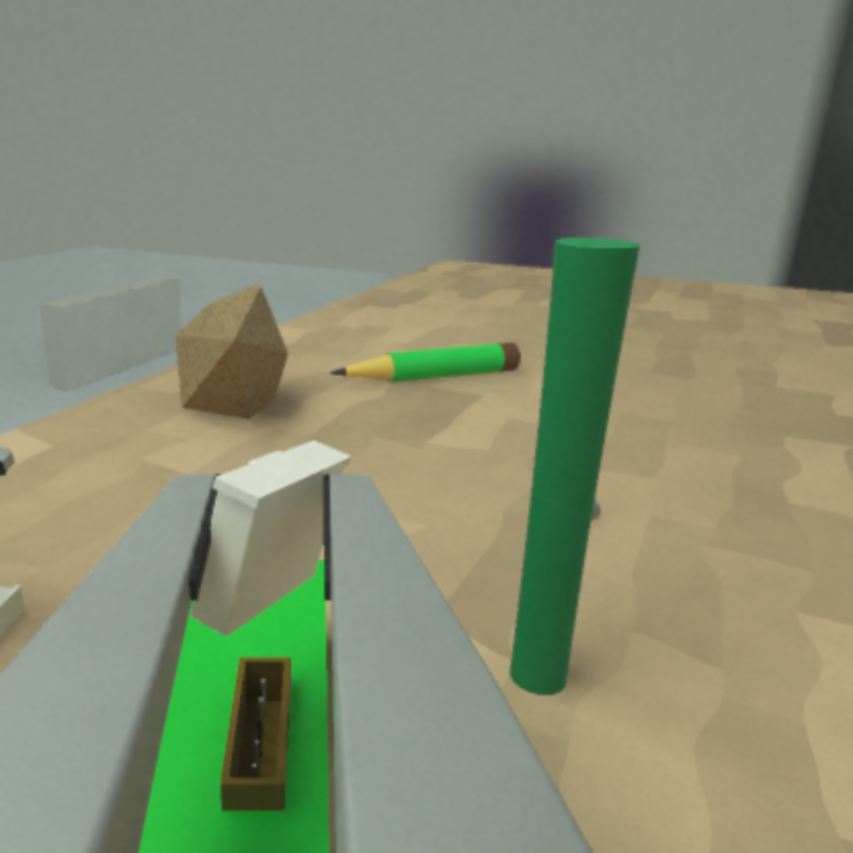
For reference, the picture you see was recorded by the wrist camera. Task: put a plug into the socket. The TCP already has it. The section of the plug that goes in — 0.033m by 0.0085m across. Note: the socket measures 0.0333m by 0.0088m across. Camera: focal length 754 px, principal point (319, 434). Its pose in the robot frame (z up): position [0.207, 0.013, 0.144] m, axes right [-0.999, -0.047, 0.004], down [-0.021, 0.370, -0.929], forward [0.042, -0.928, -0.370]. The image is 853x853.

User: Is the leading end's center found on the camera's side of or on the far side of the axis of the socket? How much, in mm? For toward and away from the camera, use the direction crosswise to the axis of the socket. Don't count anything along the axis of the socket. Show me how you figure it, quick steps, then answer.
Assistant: Leading end at (257, 594), socket at (259, 713)
Gap along the axis ≈ 26.0 mm
Pushed straight in, it lands at (260, 699)
Its miss has a component of 14.2 px away from the camera
Scale that way ≈ 3.39 px/mm
Offset = 14.2 / 3.39 = 4.2 mm
So: Far side, 4.2 mm
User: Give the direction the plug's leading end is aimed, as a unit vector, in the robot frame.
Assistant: [0.23, 0.06, -0.97]
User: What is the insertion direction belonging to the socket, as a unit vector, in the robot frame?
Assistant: [0.00, 0.00, -1.00]
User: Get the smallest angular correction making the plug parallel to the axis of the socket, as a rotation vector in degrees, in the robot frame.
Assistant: [-3, 14, 0]
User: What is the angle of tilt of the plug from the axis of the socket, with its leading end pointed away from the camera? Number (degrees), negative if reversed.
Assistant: -1
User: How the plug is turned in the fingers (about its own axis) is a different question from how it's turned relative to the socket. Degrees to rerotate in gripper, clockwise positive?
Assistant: -29°
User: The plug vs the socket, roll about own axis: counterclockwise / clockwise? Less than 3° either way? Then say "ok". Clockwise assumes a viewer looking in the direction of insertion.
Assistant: Clockwise
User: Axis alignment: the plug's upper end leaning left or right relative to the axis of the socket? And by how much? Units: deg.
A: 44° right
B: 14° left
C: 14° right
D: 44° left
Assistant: C
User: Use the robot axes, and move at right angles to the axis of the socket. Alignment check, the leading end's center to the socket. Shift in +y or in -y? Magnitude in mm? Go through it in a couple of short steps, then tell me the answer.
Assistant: Move right ≈ -0.4 mm, along [-0.99, -0.14, 0.00]
Move away from the camera ≈ -4.2 mm, along [0.14, -0.99, 0.00]
y: -0.4 × -0.14 + -4.2 × -0.99 = 4.2 mm
So: +y, 4.2 mm
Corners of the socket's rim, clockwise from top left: (245, 661), (284, 661), (276, 778), (228, 778)
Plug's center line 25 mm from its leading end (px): (286, 480)
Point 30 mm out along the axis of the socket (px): (255, 588)
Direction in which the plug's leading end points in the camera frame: [-0.24, 0.92, 0.31]
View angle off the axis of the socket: 48°
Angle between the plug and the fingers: 97°
